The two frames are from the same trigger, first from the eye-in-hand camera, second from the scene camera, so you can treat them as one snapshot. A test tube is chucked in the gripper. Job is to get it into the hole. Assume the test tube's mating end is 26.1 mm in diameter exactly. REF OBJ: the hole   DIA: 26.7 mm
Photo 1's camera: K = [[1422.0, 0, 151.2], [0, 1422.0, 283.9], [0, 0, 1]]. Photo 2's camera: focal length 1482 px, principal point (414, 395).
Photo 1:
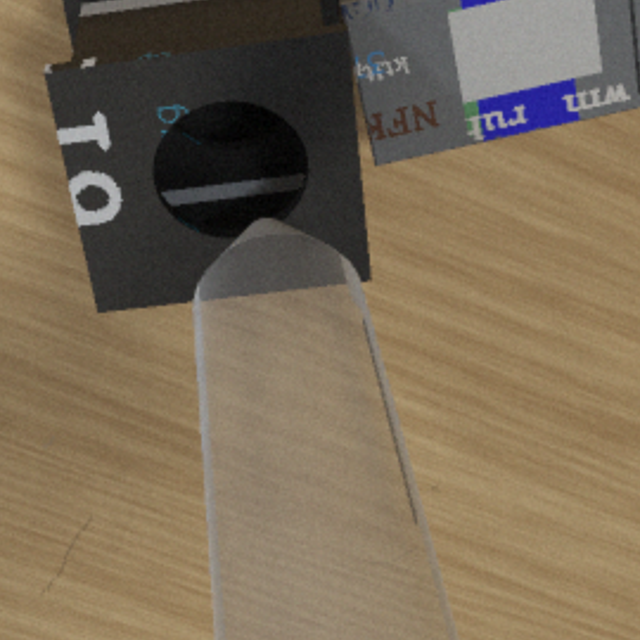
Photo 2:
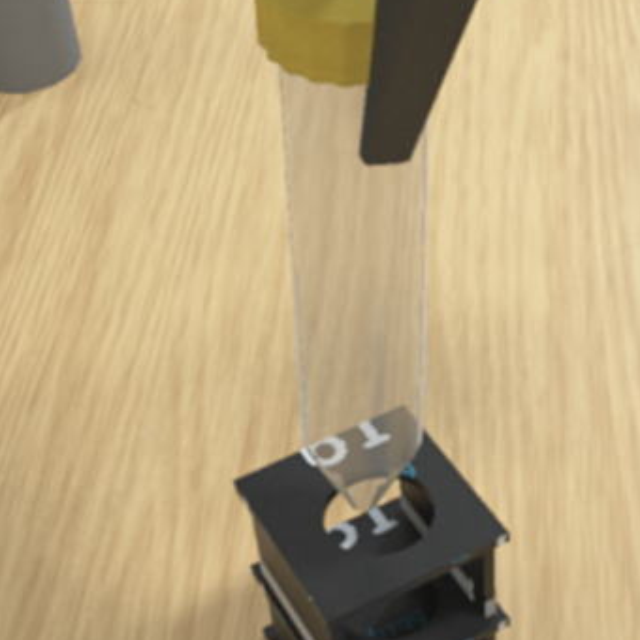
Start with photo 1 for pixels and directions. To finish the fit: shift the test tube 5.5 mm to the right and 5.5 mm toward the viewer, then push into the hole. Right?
No. That move goes the wrong way. Swing the test tube's rear end 3° to the left and 3° away from the viewer, pivoting on its tip. Shift the test tube 5.5 mm to the left and 5.5 mm toward the viewer. Then slide it straight in.
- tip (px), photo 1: (266, 235)
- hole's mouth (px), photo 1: (230, 171)
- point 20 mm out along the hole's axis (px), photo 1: (232, 232)
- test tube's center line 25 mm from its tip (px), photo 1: (279, 314)
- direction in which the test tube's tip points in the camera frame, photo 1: [-0.01, -0.51, 0.86]
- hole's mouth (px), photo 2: (379, 511)
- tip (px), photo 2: (363, 500)
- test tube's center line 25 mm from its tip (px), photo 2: (361, 427)
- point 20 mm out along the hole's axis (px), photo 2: (373, 454)
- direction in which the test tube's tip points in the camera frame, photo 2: [-0.01, 0.69, 0.73]
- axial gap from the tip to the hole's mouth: 12.5 mm
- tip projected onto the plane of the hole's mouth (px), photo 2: (367, 535)
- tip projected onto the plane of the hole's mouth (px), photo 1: (263, 197)
